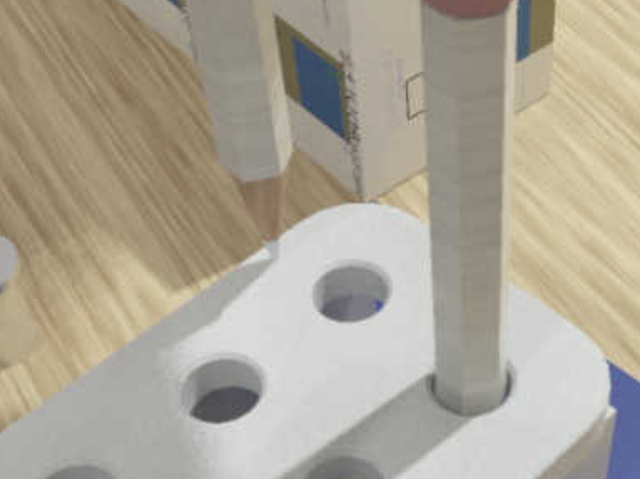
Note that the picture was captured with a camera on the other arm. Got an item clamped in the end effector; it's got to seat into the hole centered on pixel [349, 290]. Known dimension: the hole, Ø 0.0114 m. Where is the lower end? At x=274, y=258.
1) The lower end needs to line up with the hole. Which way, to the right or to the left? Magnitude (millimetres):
10.2 mm right
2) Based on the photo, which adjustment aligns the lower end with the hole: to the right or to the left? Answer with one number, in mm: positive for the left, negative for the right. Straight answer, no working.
-10.2
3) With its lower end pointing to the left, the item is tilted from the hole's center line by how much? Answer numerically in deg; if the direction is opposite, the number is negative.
0
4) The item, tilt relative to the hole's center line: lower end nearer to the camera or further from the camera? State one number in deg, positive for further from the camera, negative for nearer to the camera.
0
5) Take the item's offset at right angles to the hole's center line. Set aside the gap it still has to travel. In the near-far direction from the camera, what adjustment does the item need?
Move it nearer the camera.
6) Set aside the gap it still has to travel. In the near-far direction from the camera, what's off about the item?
It's too far from the camera.
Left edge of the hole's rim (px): x=311, y=296
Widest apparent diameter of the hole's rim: 77 px
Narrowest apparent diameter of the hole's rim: 57 px
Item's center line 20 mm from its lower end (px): x=256, y=158
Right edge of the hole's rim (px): x=387, y=285
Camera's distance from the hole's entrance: 18.6 cm
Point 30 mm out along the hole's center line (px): x=330, y=134
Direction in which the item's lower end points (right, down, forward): [-0.01, 0.61, 0.79]
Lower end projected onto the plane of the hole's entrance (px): x=274, y=258
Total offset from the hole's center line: 13.3 mm
